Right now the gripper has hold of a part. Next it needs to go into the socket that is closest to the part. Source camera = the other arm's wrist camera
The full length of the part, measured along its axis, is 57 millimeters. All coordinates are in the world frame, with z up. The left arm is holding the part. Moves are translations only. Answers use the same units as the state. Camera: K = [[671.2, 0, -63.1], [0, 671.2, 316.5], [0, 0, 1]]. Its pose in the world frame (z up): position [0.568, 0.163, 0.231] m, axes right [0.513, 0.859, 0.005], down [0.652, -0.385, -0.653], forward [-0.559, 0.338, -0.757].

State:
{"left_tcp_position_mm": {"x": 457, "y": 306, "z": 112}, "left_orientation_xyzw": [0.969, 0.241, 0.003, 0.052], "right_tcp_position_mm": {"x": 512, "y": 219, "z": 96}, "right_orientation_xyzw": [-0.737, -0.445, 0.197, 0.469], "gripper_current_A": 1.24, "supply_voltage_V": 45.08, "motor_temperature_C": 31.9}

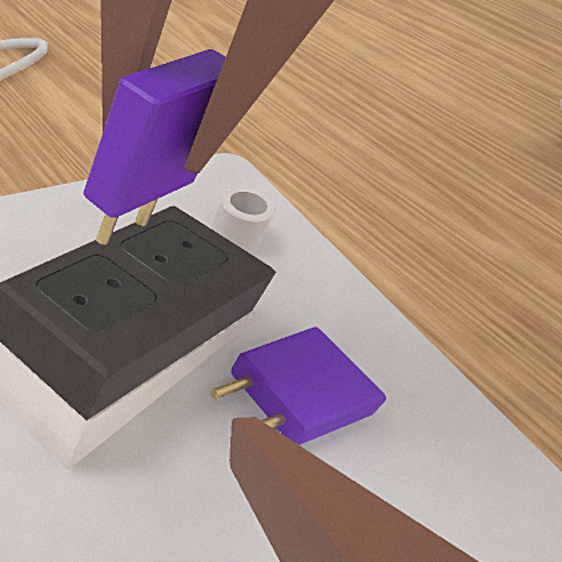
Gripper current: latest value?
1.24 A
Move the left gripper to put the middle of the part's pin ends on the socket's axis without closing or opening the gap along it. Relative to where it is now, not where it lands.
{"x": -2, "y": 2, "z": 0}
